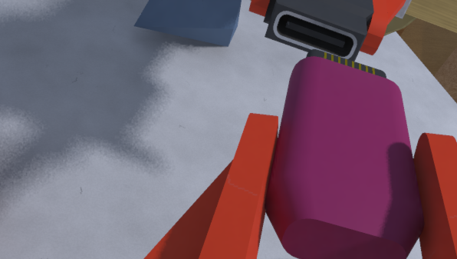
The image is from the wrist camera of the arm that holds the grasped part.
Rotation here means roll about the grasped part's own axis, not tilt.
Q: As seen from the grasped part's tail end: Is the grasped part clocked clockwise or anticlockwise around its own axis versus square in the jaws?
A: Clockwise

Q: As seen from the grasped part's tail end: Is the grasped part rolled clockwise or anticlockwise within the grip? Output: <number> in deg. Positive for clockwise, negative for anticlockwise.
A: 12

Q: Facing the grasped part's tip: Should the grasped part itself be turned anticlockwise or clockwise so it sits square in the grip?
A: Clockwise
